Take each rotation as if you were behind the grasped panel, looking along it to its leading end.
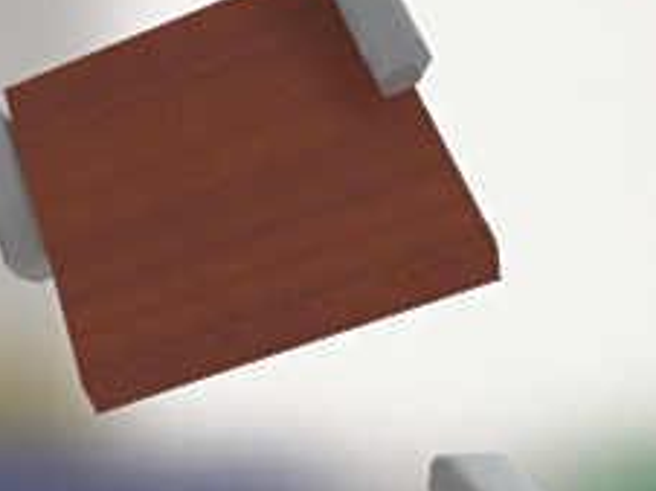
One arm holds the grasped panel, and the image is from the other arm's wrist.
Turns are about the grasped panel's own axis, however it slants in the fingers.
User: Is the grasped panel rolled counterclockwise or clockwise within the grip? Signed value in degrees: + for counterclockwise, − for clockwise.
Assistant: 12.1
